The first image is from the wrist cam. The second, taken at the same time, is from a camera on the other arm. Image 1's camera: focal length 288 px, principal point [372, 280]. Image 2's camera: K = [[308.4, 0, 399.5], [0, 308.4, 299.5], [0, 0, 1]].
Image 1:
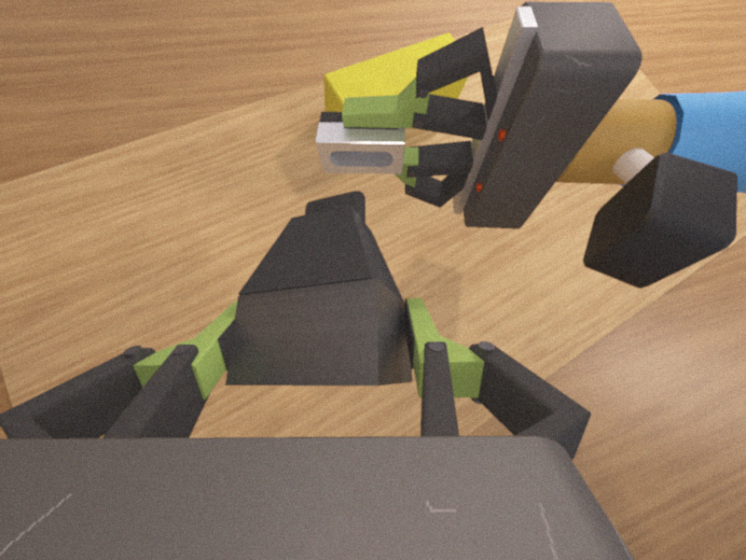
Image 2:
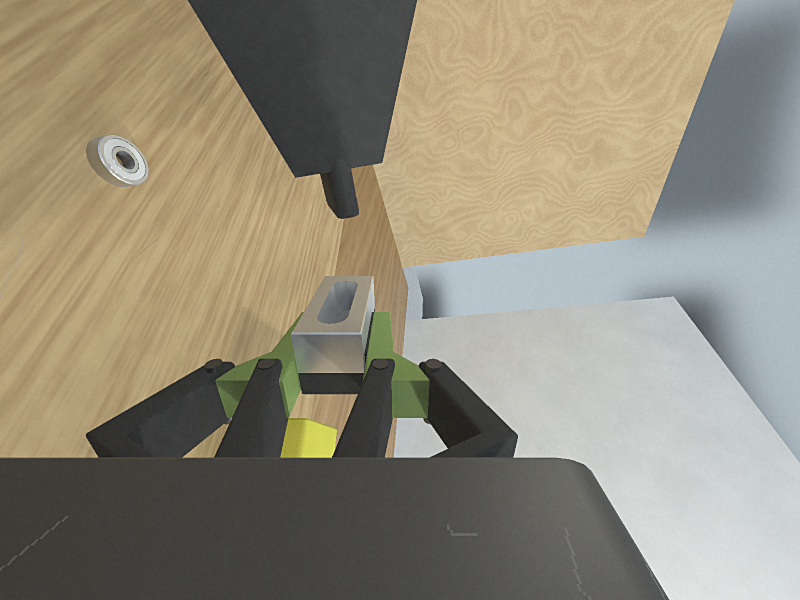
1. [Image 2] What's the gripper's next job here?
Swing the grasped component's rear end 7.6° right, pivoting on its leading end. Twist it 19.0° clockwise, as seen from its rear end. Shift the grasped component 3.6 mm left and 10.5 mm closer to the camera. Then guide it straight in.
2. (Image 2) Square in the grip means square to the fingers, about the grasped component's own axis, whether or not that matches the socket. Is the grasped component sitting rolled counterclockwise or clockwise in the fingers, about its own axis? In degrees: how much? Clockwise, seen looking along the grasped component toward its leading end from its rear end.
Counterclockwise, 18.9°
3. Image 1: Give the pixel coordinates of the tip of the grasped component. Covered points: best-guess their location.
[334, 200]
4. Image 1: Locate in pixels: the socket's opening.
[361, 159]
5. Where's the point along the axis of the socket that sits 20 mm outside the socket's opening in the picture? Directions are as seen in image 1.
[358, 187]
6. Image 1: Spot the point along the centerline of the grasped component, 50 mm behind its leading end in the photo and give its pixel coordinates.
[331, 299]
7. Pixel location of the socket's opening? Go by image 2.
[339, 299]
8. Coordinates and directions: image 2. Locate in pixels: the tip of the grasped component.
[342, 209]
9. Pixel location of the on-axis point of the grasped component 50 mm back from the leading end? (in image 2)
[301, 21]
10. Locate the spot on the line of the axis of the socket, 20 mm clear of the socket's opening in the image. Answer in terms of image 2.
[334, 244]
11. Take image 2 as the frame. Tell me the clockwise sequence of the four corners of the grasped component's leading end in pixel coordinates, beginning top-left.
[326, 204], [344, 200], [360, 215], [339, 219]
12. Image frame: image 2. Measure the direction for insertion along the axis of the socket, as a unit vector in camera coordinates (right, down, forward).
[0.00, 0.90, 0.44]
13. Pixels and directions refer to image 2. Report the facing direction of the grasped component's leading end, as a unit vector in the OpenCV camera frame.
[0.13, 0.87, 0.48]
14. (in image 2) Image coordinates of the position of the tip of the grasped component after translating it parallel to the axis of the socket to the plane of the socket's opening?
[348, 286]
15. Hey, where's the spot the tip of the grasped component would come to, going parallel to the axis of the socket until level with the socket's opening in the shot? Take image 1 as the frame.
[340, 156]
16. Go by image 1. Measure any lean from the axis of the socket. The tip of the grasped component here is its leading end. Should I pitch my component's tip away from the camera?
Yes.
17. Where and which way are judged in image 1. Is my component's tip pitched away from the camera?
No.
